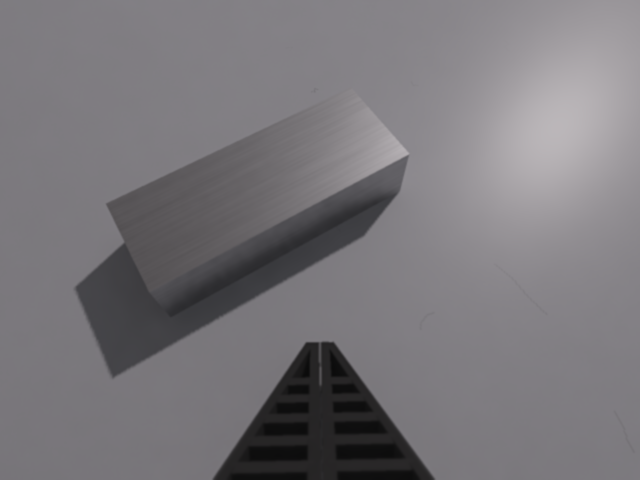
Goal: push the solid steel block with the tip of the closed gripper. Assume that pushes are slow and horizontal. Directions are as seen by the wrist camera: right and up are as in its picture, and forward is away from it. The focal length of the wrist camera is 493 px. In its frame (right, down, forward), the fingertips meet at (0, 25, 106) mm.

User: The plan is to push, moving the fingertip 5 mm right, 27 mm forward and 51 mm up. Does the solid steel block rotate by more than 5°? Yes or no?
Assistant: Yes

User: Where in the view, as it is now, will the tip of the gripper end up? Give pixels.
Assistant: (337, 143)
